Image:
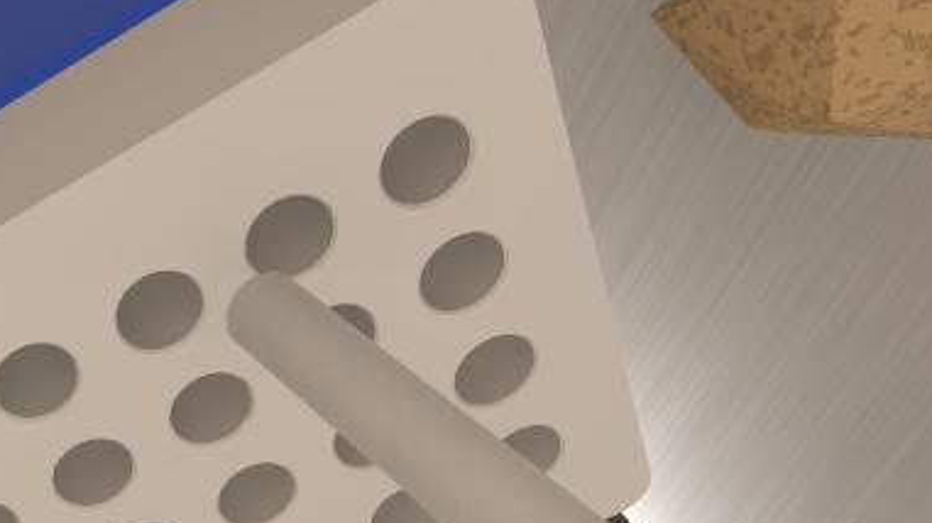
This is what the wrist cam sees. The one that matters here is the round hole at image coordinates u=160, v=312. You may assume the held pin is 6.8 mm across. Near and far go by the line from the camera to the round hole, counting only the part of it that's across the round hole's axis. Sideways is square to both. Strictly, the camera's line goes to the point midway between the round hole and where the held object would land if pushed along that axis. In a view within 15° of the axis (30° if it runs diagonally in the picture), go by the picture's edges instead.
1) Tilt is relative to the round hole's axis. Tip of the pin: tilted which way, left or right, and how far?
11° to the left
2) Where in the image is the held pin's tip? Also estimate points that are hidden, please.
(257, 306)
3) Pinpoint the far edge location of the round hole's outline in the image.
(179, 343)
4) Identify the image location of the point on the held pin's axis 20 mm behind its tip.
(392, 417)
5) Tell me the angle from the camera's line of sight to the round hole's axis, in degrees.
35°
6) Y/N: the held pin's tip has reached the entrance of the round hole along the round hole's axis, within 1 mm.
No
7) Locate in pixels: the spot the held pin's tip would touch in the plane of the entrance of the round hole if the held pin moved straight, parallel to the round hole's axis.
(238, 275)
